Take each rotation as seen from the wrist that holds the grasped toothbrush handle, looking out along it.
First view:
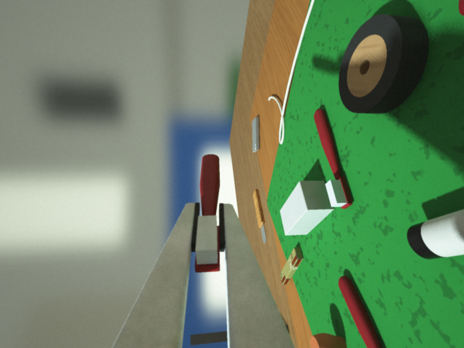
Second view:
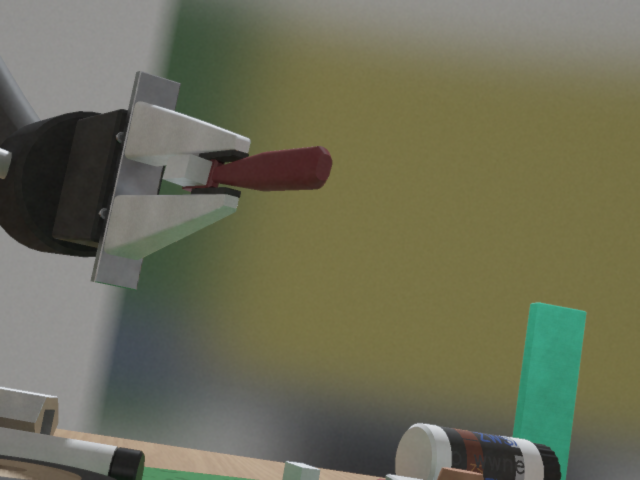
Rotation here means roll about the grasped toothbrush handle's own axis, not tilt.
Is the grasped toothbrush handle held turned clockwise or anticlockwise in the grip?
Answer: Anticlockwise

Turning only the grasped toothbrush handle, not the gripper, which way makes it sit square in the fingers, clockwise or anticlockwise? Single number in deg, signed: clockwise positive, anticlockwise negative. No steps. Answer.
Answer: 4.1
